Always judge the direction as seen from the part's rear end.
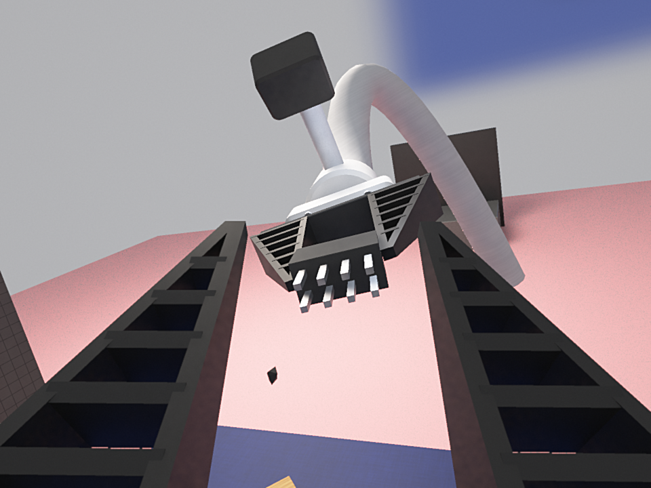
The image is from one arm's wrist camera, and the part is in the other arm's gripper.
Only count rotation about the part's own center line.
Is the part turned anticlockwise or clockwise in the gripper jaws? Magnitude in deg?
Anticlockwise, 6°
